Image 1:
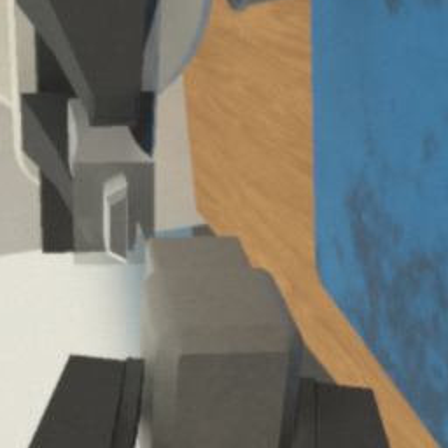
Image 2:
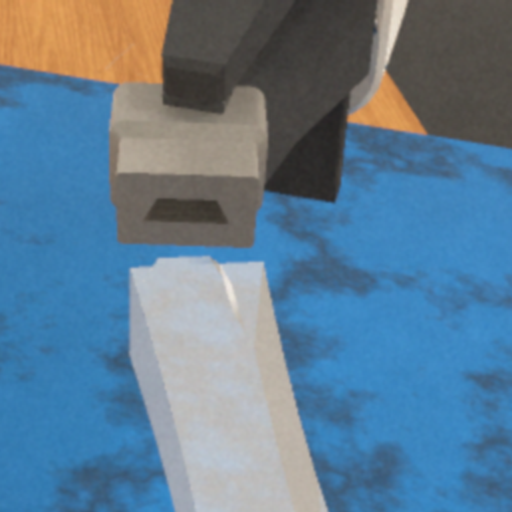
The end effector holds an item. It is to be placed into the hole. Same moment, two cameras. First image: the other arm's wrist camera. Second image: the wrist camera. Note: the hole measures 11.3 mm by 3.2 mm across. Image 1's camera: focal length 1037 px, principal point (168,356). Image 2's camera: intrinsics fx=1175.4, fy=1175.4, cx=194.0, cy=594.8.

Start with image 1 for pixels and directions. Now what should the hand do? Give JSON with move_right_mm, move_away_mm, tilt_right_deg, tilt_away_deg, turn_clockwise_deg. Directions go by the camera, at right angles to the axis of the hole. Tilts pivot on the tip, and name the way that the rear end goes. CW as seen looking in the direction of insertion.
{"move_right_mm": 5.7, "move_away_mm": 1.9, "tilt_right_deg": 1, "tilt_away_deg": -9, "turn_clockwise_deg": -1}
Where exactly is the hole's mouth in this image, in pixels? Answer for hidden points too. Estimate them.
(189,313)
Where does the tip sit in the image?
(117,228)
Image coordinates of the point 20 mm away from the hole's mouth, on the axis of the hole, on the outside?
(166,239)
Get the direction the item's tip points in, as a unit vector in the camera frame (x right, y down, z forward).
[0.10, 0.35, -0.93]
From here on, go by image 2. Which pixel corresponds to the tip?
(183,265)
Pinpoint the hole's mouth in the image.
(186,211)
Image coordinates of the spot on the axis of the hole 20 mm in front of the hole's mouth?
(184,298)
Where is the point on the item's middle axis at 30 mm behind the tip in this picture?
(230,445)
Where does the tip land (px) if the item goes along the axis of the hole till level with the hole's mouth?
(185,167)
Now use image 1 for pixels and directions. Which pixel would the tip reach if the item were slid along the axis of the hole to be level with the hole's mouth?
(134,311)
